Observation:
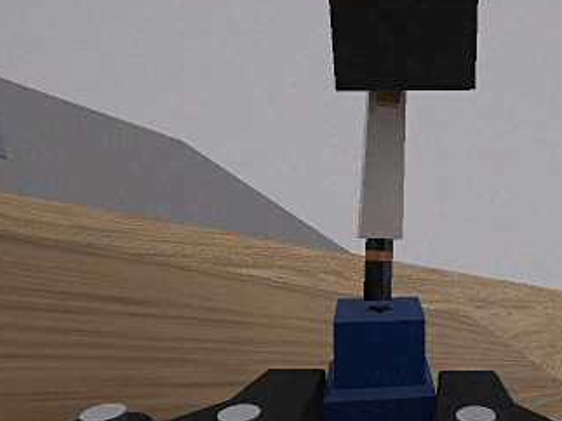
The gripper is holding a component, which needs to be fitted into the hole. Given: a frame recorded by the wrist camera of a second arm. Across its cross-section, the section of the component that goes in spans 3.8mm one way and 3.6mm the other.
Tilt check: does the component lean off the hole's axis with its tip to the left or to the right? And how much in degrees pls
Left, 3 deg
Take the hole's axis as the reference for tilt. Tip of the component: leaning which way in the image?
Left
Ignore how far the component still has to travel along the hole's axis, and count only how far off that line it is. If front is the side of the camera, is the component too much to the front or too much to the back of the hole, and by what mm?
Too much to the front, 6.4 mm.
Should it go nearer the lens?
No
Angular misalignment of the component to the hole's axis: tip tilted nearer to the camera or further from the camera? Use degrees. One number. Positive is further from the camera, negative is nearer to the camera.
-10
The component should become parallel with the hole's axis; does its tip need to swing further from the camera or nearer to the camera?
Further
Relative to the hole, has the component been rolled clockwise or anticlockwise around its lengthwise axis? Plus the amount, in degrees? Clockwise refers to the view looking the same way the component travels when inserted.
Hard to tell from this view: somewhere between 16 deg clockwise and 13 deg anticlockwise. A closer look or another angle would help.
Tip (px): (376, 300)
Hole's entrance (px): (379, 308)
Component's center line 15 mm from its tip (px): (381, 192)
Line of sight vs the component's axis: 85 deg
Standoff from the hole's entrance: 2.9 mm
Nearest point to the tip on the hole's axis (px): (379, 289)
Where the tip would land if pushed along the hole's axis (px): (376, 320)
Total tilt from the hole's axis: 11 deg
